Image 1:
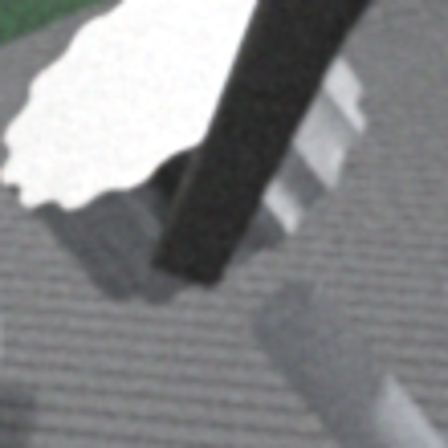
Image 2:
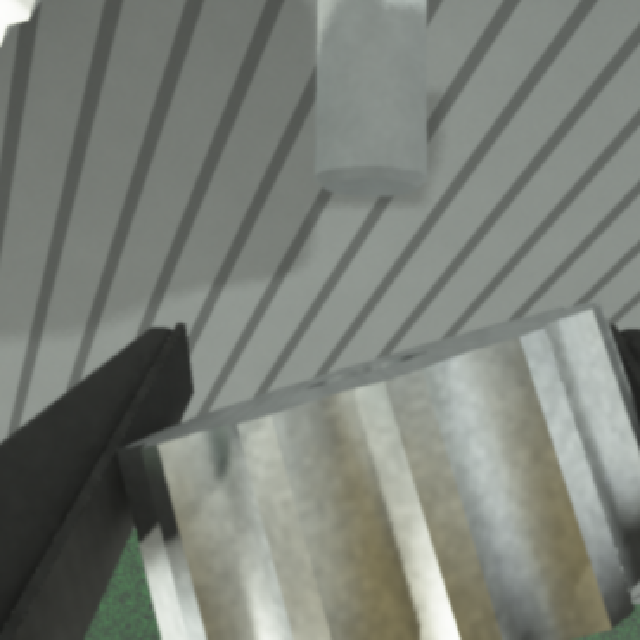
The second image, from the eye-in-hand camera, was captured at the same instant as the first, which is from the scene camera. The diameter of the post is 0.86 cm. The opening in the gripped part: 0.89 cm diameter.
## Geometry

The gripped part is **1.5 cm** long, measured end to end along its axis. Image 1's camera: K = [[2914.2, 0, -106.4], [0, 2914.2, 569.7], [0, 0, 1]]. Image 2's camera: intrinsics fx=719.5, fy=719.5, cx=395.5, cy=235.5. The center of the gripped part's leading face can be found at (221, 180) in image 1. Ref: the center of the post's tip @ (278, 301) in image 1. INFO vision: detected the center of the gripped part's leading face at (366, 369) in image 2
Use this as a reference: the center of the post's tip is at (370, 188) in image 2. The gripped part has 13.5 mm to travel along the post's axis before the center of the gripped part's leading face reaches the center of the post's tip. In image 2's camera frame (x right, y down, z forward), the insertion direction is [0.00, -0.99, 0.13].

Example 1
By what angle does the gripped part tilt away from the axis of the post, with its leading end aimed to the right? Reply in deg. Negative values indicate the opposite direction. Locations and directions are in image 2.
-17
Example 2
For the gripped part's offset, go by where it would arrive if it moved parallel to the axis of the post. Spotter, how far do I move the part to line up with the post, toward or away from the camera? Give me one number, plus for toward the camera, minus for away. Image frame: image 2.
-3.0 mm
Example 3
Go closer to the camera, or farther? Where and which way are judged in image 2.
Farther.
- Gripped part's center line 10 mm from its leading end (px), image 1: (165, 112)
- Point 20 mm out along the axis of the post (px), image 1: (158, 150)
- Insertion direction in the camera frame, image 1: [0.63, 0.73, 0.25]
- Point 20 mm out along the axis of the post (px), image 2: (368, 458)
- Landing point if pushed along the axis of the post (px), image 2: (368, 180)
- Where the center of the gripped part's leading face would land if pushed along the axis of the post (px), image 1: (301, 282)
